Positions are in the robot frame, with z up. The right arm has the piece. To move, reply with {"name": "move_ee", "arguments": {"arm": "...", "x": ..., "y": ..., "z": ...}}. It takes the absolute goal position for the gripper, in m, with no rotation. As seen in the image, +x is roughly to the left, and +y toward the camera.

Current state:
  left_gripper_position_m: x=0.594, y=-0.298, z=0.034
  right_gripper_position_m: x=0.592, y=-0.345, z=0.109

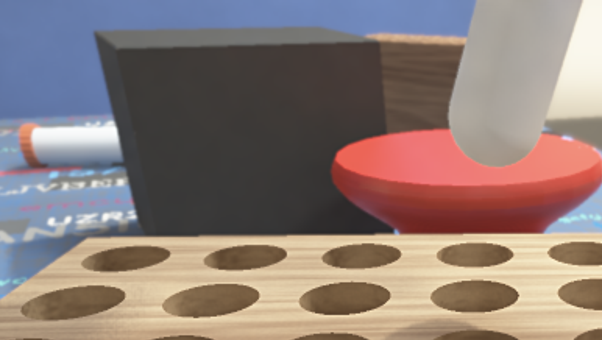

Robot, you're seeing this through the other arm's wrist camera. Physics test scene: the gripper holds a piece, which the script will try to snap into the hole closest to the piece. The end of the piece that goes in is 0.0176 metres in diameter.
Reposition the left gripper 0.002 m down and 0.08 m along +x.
{"name": "move_ee", "arguments": {"arm": "left", "x": 0.674, "y": -0.298, "z": 0.032}}
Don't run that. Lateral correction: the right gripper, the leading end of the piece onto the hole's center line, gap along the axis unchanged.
{"name": "move_ee", "arguments": {"arm": "right", "x": 0.594, "y": -0.346, "z": 0.109}}
